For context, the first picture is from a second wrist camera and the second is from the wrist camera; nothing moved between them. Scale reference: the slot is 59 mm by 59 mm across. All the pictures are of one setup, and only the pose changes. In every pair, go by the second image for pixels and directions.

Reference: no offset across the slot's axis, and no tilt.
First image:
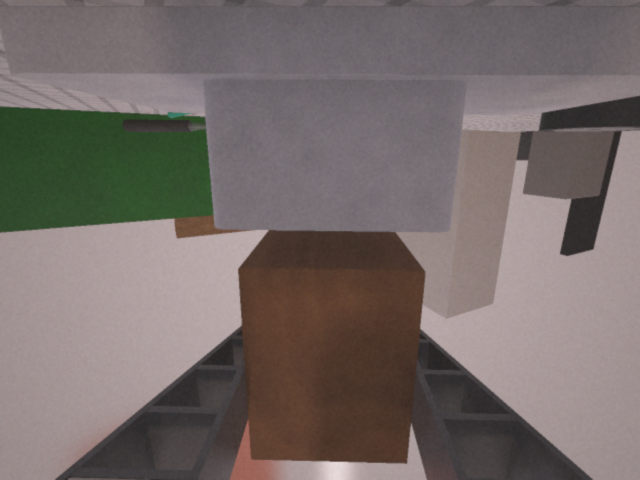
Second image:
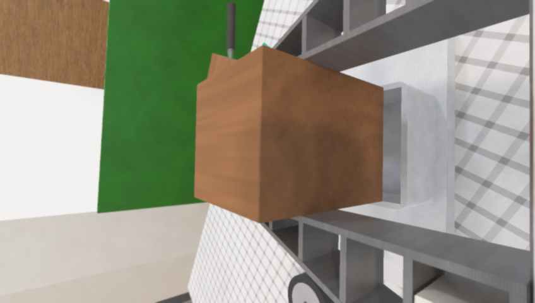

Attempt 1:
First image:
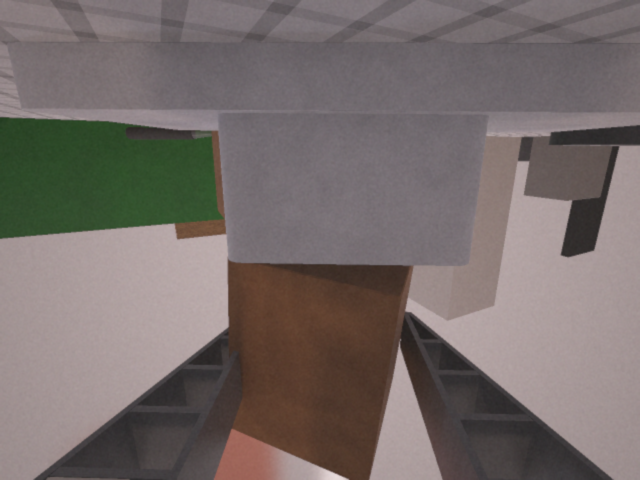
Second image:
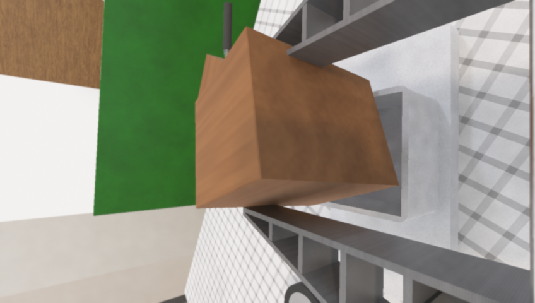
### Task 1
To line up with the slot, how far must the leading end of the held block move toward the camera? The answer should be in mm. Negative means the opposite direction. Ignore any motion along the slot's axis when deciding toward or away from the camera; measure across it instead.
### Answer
1.8

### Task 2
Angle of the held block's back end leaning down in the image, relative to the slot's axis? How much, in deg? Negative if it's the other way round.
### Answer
-4

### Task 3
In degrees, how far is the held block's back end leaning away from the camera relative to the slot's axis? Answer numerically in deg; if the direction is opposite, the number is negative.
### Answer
3

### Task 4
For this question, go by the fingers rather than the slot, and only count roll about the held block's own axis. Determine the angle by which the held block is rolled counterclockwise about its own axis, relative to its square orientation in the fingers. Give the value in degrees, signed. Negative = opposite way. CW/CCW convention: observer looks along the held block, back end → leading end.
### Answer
19
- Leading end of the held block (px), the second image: (338,148)
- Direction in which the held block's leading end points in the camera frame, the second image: [0.83, 0.10, 0.55]

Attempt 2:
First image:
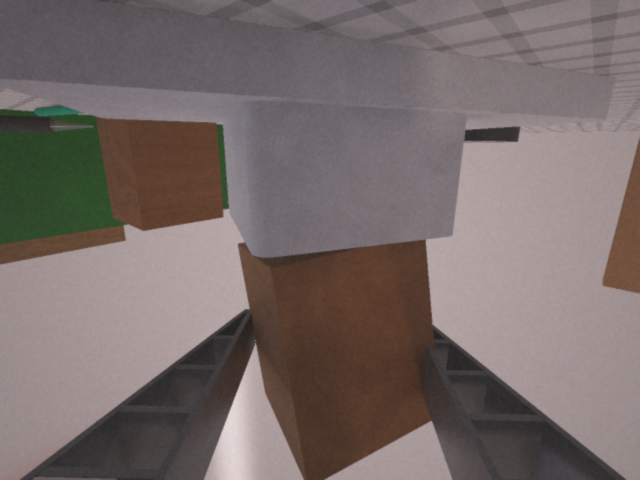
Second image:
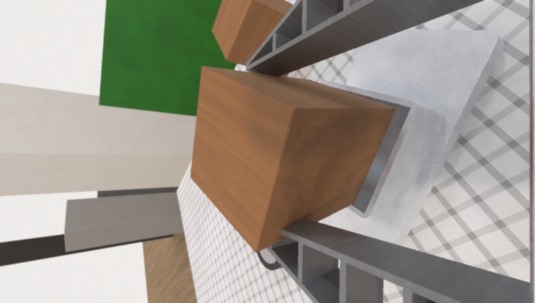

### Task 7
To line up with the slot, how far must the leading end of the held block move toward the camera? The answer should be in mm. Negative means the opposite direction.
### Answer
2.0

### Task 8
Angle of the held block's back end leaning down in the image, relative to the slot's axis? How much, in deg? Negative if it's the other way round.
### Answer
8

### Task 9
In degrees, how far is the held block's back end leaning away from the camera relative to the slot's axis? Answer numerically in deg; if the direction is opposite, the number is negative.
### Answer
-6

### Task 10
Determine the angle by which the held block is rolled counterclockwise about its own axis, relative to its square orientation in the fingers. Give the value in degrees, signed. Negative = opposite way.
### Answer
-26
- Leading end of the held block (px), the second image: (331,138)
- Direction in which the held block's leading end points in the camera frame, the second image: [0.74, -0.12, 0.66]

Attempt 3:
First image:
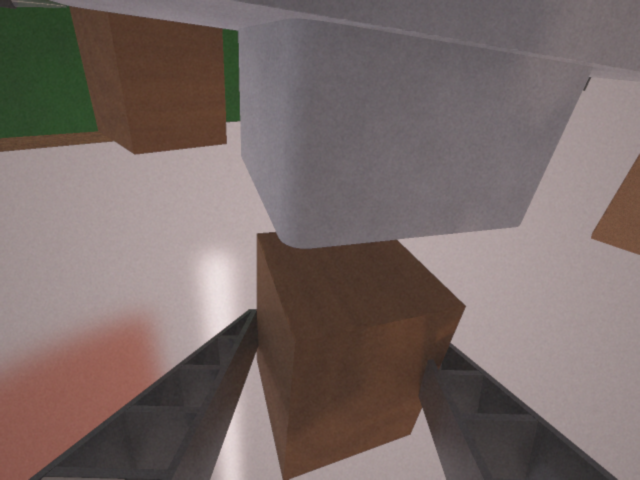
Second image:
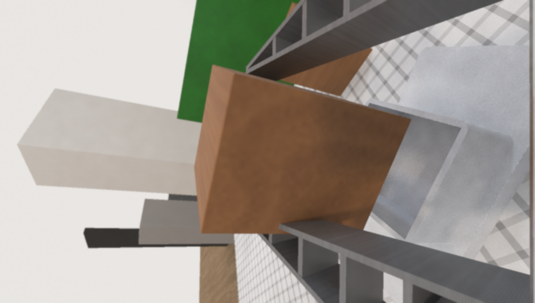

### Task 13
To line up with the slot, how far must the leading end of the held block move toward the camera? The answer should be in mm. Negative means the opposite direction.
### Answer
-1.9

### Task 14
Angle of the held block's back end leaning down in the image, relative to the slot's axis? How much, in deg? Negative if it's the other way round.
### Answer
0

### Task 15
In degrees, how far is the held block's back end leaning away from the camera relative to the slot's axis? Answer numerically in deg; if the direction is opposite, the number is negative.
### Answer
0

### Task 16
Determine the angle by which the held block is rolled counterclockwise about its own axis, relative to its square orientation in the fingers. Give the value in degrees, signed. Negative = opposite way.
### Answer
-22
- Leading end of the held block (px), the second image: (347,156)
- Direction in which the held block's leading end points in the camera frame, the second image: [0.92, 0.13, 0.37]
